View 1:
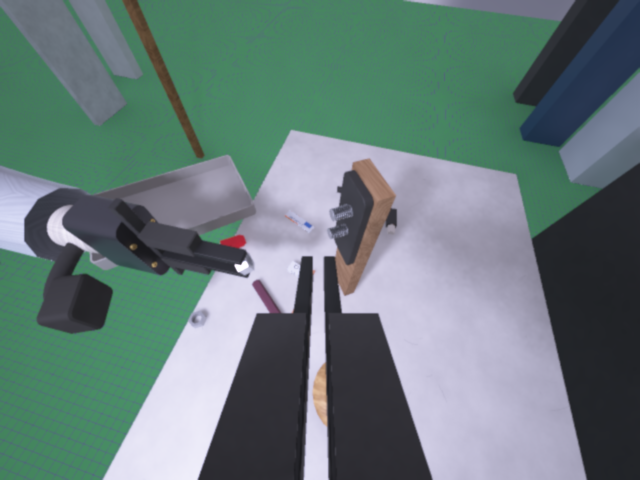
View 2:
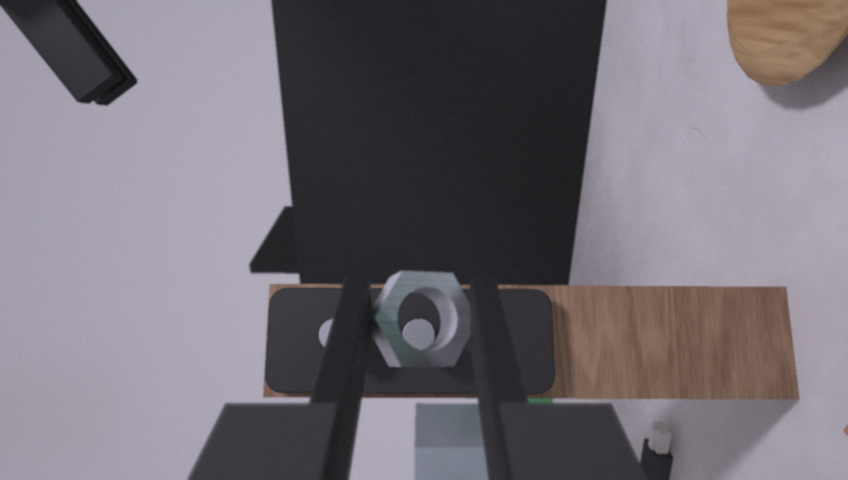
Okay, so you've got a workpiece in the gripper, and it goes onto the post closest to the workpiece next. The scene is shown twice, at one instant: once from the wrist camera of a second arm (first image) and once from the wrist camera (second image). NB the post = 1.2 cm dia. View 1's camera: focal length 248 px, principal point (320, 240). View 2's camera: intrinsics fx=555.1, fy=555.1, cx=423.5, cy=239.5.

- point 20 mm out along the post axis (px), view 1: (310, 239)
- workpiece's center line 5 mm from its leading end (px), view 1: (244, 261)
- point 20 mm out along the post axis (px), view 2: (418, 333)
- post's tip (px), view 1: (329, 234)
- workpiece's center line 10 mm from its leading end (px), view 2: (427, 318)
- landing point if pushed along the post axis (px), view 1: (329, 234)
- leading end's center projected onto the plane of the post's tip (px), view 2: (416, 331)
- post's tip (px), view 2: (418, 334)

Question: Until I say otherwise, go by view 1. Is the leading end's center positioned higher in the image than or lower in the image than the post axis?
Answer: lower

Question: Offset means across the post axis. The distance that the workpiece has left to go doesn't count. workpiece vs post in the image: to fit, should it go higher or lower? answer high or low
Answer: high
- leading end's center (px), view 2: (413, 321)
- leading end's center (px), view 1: (249, 259)

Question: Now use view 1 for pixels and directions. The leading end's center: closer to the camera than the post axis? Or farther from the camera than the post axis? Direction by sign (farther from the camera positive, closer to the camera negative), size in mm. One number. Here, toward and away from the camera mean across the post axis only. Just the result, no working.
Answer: -1.4

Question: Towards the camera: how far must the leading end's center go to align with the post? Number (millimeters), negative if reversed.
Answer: -1.4

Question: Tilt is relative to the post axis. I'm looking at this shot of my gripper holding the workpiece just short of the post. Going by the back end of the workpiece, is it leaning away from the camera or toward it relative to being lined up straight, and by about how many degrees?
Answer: Away from the camera, 15°

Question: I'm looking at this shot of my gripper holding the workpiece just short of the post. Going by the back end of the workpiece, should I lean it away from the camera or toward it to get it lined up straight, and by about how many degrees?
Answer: Toward the camera, 15°
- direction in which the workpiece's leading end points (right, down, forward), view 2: [-0.31, 0.20, 0.93]
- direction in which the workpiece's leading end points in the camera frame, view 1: [0.89, -0.45, -0.04]

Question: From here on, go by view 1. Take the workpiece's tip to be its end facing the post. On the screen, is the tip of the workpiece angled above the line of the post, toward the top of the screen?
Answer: Yes

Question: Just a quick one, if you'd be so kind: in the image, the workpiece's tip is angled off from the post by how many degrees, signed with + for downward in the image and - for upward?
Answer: -10°
